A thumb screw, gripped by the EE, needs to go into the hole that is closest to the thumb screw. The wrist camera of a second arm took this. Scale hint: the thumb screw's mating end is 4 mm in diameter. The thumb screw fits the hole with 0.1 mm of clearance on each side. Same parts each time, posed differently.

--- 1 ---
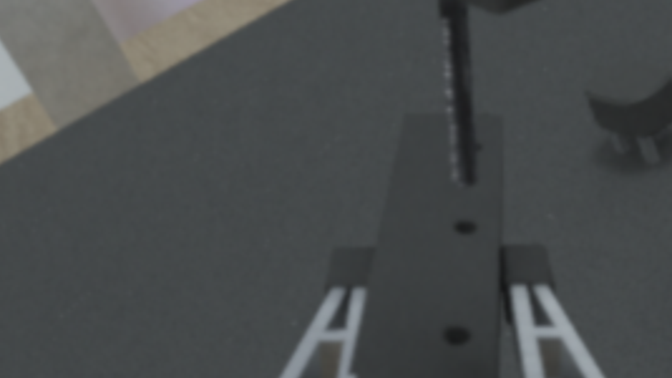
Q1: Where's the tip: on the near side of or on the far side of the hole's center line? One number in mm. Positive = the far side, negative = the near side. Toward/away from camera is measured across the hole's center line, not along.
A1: -0.1
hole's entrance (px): (457, 334)

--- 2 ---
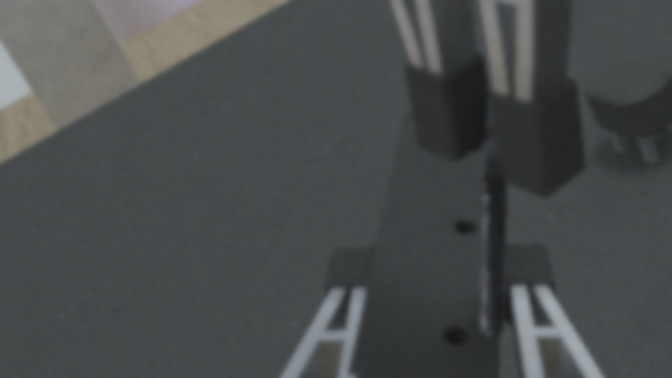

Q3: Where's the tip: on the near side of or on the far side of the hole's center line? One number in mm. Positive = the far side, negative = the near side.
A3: 1.0
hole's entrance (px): (457, 334)
